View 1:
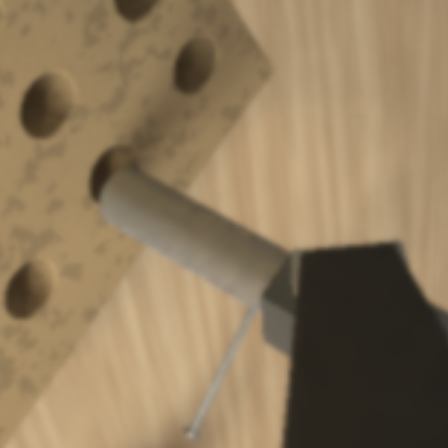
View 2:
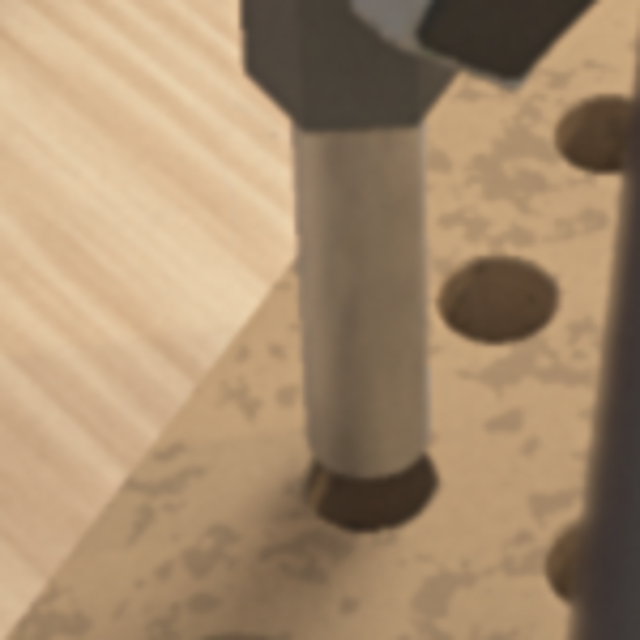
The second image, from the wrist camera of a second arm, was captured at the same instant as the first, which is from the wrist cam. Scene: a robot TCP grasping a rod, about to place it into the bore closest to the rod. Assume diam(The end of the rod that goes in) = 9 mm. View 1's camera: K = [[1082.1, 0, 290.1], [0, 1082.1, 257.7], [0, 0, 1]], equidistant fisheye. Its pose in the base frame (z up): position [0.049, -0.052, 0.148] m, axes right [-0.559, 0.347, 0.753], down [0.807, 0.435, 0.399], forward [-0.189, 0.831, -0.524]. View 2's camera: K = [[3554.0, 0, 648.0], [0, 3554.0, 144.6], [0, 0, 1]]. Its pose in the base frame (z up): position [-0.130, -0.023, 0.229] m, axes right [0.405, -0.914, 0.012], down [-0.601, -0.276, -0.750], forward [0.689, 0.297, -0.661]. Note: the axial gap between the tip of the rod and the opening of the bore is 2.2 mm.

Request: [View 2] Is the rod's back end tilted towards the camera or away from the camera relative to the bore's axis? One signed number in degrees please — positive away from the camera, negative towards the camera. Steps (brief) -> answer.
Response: Tip at (368, 439)
30 mm back along its center line: (358, 123)
If it were straight, that would be at (350, 126)
The difference has a component of 2.2 px away from the camera
At about 9.84 px/mm, that's 2.2 / 9.84 = 0.2 mm
Its back end leans asin(0.2 / 30) = 0° that way
Answer: 0
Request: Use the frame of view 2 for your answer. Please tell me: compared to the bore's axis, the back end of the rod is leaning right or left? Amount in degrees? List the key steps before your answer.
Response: Tip at (368, 439)
30 mm back along its center line: (358, 123)
If it were straight, that would be at (350, 126)
The difference has a component of 7.8 px right
At about 15.06 px/mm, that's 7.8 / 15.06 = 0.5 mm
Its back end leans asin(0.5 / 30) = 1° that way, so its tip points left
Answer: Right, 1°
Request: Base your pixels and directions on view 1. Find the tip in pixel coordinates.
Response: (119, 193)
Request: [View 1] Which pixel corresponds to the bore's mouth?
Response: (114, 174)
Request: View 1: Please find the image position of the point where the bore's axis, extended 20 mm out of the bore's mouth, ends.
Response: (210, 226)
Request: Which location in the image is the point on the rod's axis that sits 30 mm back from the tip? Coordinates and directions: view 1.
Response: (268, 278)
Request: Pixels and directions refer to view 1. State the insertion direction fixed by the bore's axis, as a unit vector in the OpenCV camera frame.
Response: [-0.75, -0.40, 0.52]
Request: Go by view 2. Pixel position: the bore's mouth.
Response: (370, 482)
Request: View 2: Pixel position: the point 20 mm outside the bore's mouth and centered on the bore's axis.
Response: (358, 281)
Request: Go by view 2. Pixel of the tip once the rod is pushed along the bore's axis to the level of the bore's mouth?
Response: (369, 460)
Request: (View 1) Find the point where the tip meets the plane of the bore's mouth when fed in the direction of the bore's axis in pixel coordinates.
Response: (110, 188)
